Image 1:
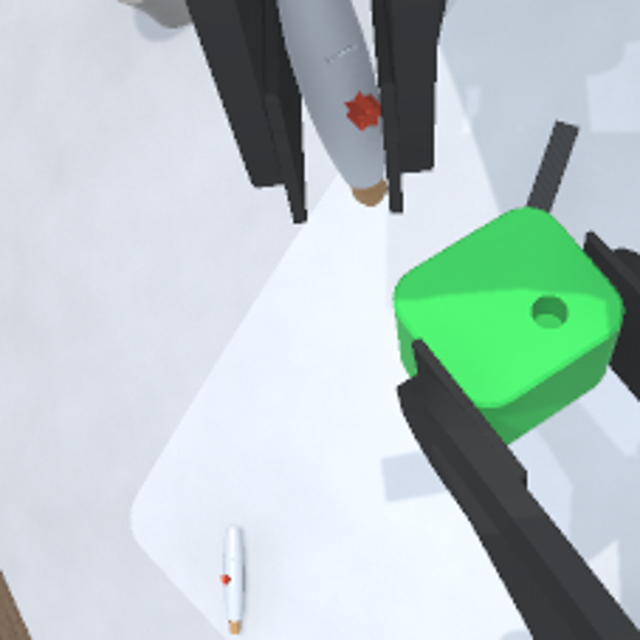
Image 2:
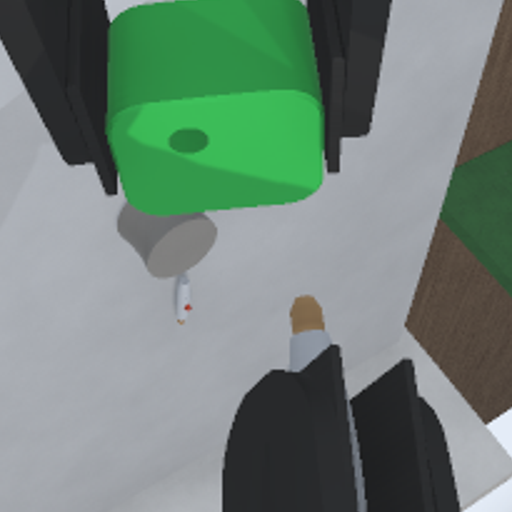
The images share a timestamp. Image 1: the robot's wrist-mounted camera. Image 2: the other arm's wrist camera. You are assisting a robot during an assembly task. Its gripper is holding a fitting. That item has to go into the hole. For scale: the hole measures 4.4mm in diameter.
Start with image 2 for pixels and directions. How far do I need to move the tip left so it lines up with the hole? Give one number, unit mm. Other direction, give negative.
11

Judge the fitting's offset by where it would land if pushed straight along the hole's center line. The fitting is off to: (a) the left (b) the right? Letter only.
b

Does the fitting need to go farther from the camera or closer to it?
Closer to the camera, by 19 mm.

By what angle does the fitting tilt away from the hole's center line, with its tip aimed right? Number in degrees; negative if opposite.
-2
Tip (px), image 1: (372, 198)
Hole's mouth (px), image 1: (549, 312)
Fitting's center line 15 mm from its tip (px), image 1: (345, 110)
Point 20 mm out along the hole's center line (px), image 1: (564, 222)
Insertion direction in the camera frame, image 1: [0.06, 0.26, 0.97]
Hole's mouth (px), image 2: (188, 141)
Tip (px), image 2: (304, 299)
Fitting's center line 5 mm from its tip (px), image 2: (309, 337)
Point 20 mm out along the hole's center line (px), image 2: (196, 300)
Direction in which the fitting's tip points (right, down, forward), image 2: [-0.12, -0.96, 0.25]
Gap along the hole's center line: 10 mm
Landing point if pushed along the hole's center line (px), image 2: (295, 227)
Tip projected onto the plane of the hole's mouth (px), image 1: (379, 244)
